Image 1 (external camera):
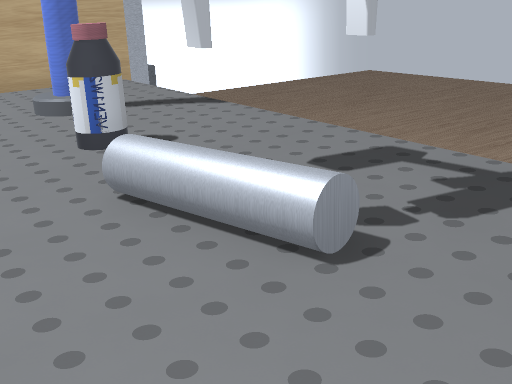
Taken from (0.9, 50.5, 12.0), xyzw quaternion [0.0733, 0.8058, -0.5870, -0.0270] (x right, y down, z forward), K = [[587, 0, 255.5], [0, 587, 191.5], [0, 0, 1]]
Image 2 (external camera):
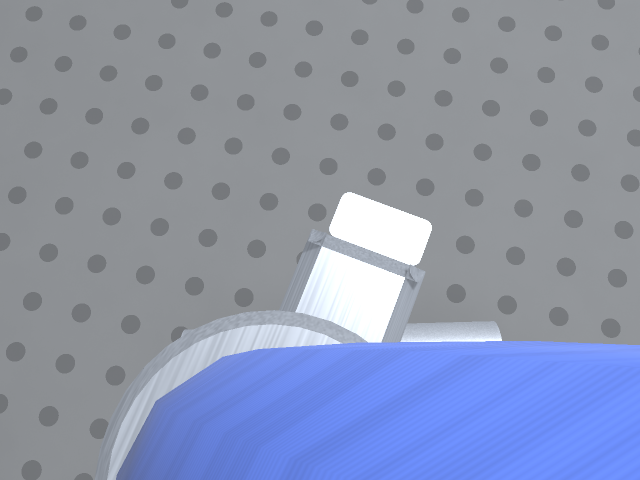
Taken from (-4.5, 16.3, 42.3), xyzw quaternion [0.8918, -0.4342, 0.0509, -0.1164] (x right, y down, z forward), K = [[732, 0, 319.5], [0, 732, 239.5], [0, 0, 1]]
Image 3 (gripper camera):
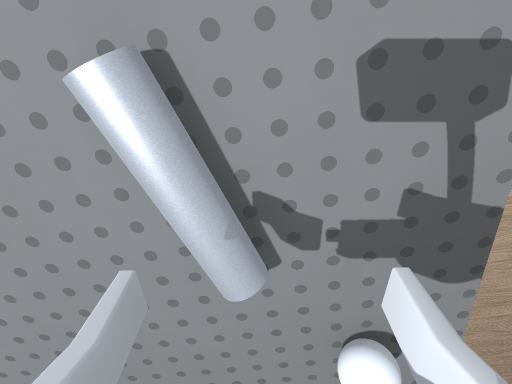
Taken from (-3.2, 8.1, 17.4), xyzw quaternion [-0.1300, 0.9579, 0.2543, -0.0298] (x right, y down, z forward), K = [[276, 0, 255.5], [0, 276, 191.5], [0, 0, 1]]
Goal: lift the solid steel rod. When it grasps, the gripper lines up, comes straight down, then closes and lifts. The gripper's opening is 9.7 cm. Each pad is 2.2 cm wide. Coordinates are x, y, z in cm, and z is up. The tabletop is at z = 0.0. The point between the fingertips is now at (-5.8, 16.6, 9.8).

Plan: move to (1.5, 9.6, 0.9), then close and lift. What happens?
It slips out as the fingers close.

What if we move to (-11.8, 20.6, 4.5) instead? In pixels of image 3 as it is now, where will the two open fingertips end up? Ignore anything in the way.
(259, 284) and (406, 283)

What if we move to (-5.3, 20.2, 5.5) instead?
(156, 272) and (319, 270)

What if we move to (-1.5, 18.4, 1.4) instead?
(121, 197) and (264, 195)

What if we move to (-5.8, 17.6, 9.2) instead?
(146, 294) and (369, 292)

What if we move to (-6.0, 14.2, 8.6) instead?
(163, 227) and (408, 223)

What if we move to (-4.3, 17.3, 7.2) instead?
(129, 253) and (328, 250)
